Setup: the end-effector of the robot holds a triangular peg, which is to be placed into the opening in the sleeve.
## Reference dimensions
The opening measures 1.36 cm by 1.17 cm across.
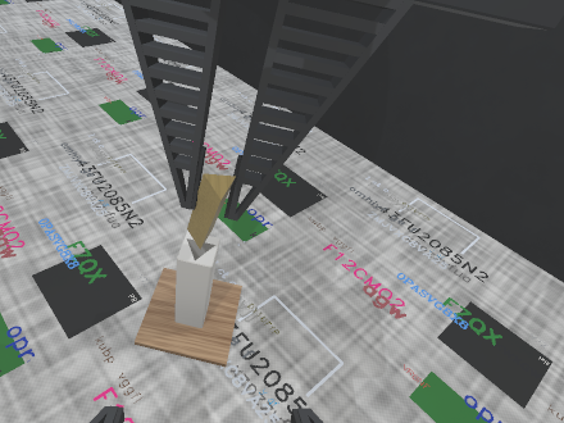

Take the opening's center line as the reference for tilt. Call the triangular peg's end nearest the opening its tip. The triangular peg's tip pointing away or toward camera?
away
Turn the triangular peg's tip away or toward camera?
toward
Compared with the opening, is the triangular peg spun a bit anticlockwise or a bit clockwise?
anticlockwise
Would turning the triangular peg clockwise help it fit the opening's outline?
Yes.
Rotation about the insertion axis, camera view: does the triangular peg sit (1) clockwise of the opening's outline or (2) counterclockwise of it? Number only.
2
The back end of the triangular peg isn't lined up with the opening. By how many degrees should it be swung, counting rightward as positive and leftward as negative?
-7°
